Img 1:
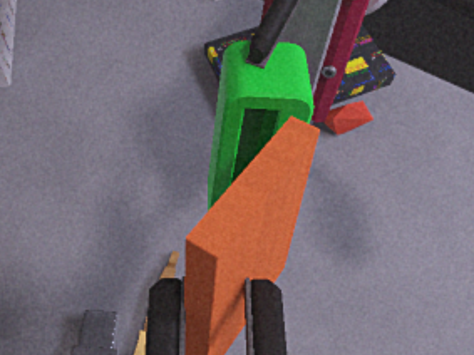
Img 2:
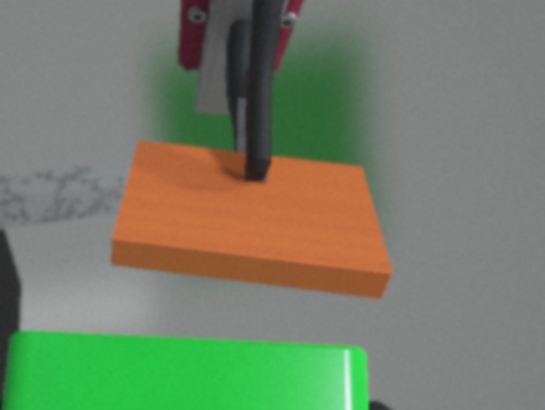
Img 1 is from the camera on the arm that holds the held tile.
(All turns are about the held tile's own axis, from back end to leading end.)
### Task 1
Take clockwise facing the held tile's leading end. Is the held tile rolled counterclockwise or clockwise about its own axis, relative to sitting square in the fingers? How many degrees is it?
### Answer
counterclockwise, 2°
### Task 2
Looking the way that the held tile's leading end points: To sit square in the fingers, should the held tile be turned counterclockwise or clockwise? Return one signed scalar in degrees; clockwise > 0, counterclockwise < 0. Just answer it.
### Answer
-2
